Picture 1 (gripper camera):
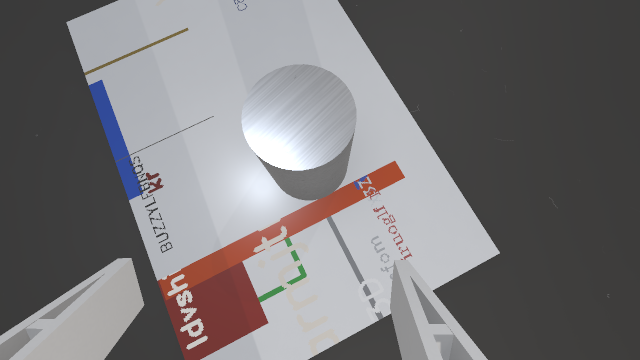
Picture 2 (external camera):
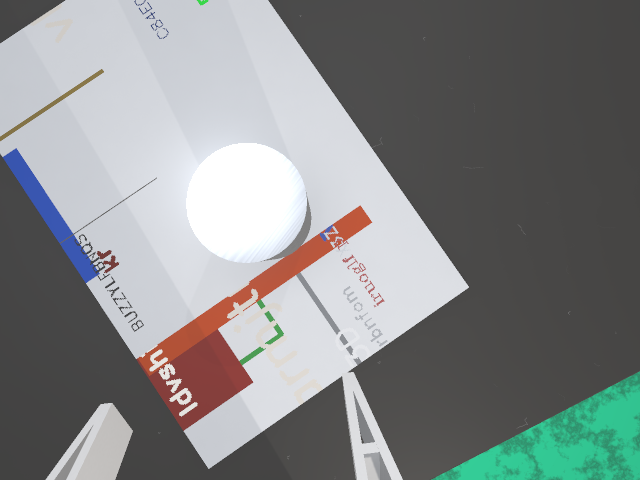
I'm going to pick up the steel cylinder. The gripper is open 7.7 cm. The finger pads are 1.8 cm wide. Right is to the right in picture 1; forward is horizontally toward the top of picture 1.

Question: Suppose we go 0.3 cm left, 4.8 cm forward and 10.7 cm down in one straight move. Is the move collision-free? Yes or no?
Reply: Yes
